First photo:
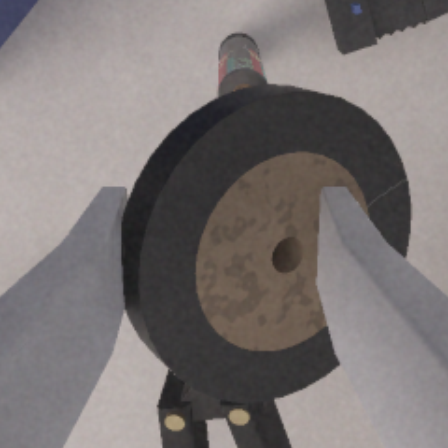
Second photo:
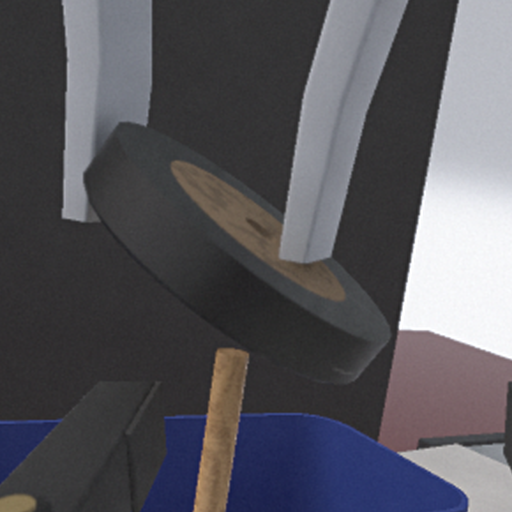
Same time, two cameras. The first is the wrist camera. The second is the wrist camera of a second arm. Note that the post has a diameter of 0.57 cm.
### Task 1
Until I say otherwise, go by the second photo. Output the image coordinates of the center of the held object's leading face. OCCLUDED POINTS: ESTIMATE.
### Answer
(226, 274)
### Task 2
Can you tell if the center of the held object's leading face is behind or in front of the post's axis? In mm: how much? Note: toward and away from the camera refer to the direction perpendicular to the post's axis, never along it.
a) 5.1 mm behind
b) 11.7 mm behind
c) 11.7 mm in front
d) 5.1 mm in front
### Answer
c
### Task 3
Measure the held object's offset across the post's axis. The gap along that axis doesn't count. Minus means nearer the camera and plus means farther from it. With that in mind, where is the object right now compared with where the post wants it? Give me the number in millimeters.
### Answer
-11.7 mm
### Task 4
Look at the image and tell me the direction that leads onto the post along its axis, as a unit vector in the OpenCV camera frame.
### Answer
[-0.16, 0.97, 0.18]
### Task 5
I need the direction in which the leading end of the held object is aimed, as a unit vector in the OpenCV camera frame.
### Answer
[-0.63, 0.75, 0.23]
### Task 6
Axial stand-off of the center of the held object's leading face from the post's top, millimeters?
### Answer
15.0 mm
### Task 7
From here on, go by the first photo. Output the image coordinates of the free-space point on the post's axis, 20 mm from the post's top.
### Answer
(254, 180)
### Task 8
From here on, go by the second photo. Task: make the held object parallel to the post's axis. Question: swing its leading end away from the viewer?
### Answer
No
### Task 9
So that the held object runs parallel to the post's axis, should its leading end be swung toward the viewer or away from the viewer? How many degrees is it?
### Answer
9° toward
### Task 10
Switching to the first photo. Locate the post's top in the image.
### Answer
(250, 149)
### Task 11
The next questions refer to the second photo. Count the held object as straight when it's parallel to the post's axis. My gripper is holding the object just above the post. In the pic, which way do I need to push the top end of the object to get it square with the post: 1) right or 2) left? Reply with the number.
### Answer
2
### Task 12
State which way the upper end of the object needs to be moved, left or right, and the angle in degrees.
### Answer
Left, 29 degrees
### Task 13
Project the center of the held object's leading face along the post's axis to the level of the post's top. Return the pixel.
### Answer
(213, 365)
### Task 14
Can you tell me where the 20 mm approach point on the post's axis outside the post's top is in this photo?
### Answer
(249, 240)
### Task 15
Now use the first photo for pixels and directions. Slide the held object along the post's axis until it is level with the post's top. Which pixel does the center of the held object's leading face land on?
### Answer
(254, 210)
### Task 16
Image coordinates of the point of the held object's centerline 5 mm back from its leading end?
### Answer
(273, 247)
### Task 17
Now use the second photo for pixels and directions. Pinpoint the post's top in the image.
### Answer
(233, 352)
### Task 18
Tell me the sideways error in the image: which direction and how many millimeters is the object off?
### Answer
Left, 2.9 mm
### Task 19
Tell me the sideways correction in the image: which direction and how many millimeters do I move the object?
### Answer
Right, 2.9 mm
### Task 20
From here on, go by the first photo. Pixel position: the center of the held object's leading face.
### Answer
(258, 238)
